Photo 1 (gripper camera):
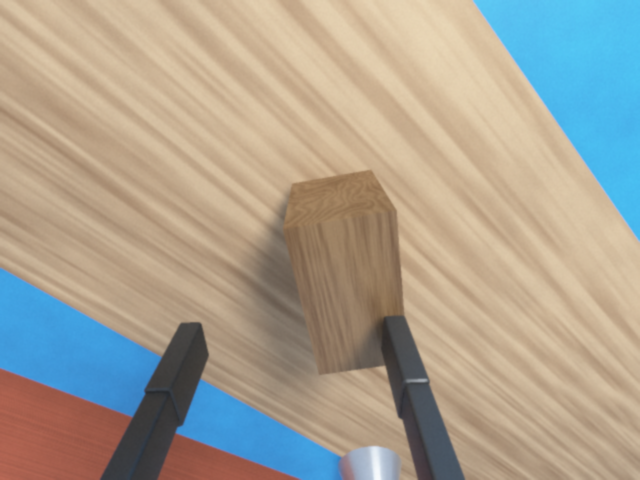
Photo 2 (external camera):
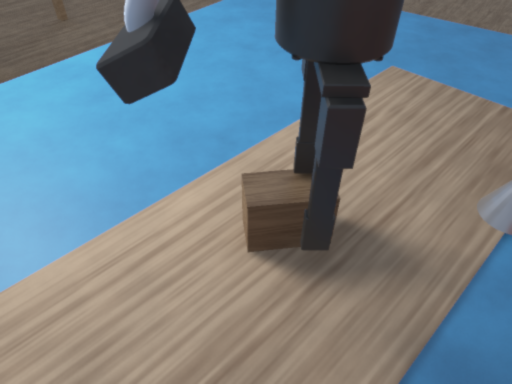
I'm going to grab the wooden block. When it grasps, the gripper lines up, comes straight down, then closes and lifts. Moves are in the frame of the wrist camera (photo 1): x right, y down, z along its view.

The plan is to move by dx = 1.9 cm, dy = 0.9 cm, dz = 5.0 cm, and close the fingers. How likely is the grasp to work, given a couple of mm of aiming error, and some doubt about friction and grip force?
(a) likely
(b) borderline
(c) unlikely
c

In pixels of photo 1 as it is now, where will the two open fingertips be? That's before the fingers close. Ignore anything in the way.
(276, 327) and (400, 322)

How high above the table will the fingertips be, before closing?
1.2 cm

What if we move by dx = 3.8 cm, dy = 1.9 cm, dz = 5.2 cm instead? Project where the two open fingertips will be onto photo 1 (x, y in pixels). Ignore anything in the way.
(313, 345) and (435, 341)

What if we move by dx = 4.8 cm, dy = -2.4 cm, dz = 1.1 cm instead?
(335, 271) and (496, 266)

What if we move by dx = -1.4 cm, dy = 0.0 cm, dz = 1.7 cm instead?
(186, 326) and (341, 321)

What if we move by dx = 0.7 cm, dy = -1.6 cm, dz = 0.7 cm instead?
(229, 292) and (396, 286)
